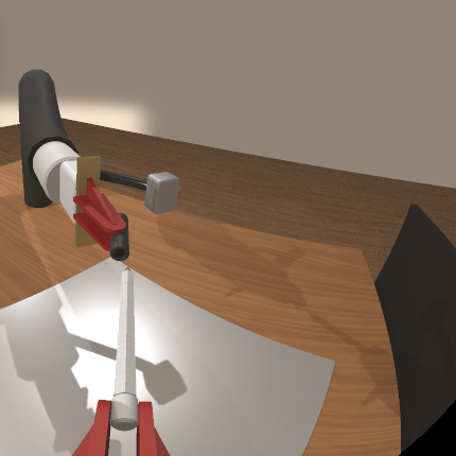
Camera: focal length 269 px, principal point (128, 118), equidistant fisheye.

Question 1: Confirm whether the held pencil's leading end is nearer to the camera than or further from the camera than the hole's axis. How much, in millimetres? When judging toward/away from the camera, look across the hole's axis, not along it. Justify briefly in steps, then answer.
Leading end at (127, 267), hole at (119, 254)
Gap along the axis ≈ 11.7 mm
Pushed straight in, it lands at (127, 257)
Its miss has a component of 3.1 px further from the camera
Scale that way ≈ 1.05 px/mm
Offset = 3.1 / 1.05 = 3.0 mm
=> further, 3.0 mm
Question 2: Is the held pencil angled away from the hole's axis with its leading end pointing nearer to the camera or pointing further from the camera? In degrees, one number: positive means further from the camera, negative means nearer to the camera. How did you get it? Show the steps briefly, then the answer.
If it were straight, the held pencil would be seen about 40° from end-on
It's seen about 25° from end-on
Its rear end leans 40 - 25 = 15° nearer to the camera, so its leading end points further from the camera
=> 15
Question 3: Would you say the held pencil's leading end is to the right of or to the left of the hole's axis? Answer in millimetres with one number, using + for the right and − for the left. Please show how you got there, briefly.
Leading end at (127, 267), hole at (119, 254)
Gap along the axis ≈ 11.7 mm
Pushed straight in, it lands at (127, 257)
Its miss has a component of 7.7 px to the right
Scale that way ≈ 1.39 px/mm
Offset = 7.7 / 1.39 = 5.5 mm
=> 5.5
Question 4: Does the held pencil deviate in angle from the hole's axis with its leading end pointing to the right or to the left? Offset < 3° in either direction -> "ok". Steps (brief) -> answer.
Leading end at (127, 267)
50 mm back along its center line: (126, 305)
If it were straight, that would be at (129, 321)
The difference has a component of 2.5 px to the left
At about 1.9 px/mm, that's 2.5 / 1.9 = 1.3 mm
Its rear end leans asin(1.3 / 50) = 1° that way, so its leading end points to the right
=> ok
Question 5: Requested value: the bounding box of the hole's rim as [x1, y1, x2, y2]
[113, 249, 125, 258]
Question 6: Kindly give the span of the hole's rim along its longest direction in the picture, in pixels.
12 px
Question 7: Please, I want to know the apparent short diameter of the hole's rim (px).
9 px
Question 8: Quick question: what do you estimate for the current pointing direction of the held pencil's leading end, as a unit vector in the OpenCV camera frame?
[0.01, 0.11, 0.99]
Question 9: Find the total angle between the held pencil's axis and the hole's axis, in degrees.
15°
